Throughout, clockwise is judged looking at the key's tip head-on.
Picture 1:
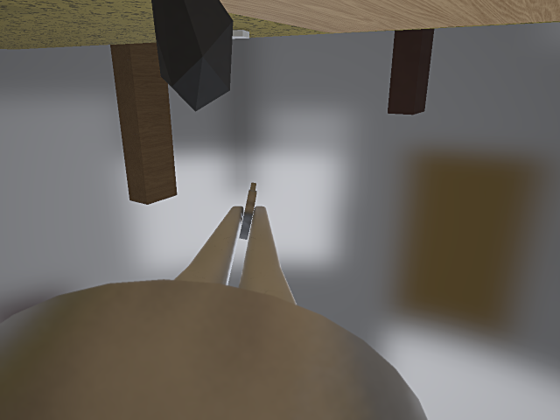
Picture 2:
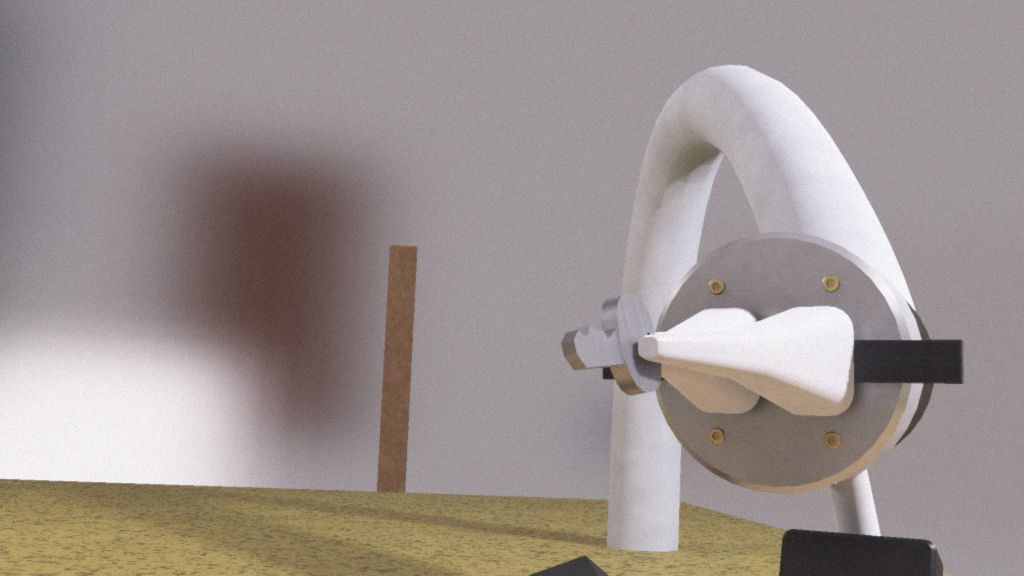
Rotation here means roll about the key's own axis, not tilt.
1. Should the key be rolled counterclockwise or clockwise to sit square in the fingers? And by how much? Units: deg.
Clockwise, 12 degrees
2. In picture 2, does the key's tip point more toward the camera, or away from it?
Toward
